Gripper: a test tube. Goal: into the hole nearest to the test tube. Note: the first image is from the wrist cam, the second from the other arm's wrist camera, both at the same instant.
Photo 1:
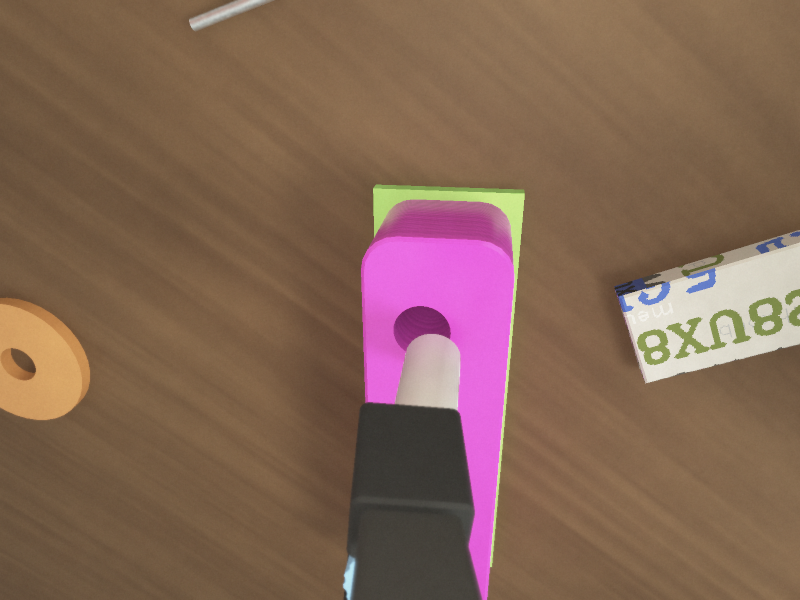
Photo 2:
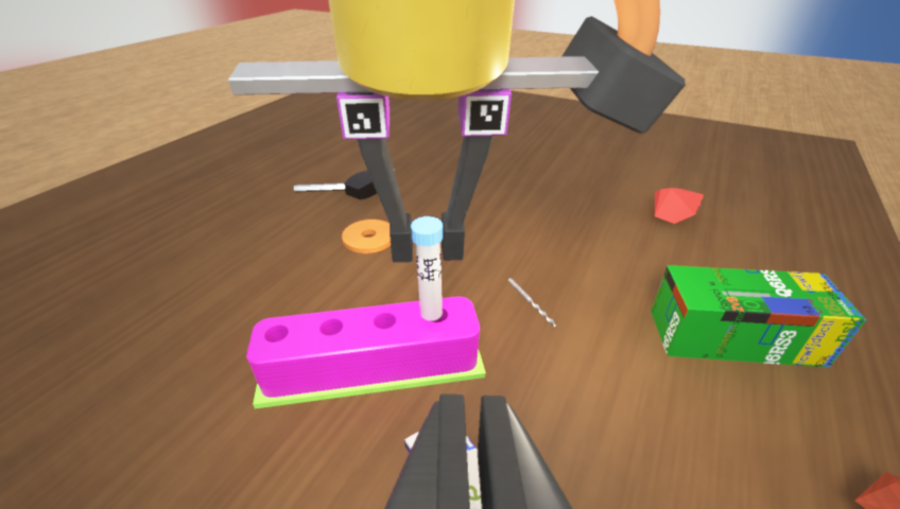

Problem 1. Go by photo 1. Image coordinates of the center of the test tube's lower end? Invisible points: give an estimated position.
(433, 355)

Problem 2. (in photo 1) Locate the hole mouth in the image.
(421, 332)

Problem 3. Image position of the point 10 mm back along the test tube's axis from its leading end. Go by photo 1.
(429, 381)

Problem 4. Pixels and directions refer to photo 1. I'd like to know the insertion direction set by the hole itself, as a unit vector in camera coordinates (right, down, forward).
[0.14, -0.42, 0.89]

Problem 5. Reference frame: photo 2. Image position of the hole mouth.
(436, 314)

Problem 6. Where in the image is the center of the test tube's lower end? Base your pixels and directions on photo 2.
(431, 313)

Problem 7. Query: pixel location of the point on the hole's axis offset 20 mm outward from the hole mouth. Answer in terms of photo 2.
(436, 287)

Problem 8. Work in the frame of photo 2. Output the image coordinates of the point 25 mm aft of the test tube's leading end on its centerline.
(429, 279)

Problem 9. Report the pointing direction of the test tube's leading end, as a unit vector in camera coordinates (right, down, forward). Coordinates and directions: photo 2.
[0.03, 0.78, 0.62]

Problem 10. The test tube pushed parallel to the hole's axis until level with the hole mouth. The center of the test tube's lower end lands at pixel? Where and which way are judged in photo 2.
(431, 319)

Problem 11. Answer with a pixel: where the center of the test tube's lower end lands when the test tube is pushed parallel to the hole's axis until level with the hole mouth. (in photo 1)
(435, 346)

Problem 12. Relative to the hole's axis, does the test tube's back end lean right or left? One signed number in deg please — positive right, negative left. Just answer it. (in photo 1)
1

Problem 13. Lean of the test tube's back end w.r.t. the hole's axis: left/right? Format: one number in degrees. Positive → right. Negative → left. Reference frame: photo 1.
1

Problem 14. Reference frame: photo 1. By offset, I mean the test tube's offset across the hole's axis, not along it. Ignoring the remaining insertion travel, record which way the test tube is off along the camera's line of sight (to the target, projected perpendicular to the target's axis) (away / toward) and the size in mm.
Away, 2.9 mm

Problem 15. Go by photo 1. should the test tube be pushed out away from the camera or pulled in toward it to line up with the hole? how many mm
pulled in toward the camera, 2.9 mm

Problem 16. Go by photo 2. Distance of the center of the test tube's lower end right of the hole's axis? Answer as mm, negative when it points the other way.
-3.0

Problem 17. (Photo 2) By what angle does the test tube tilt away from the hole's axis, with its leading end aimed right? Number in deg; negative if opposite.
1
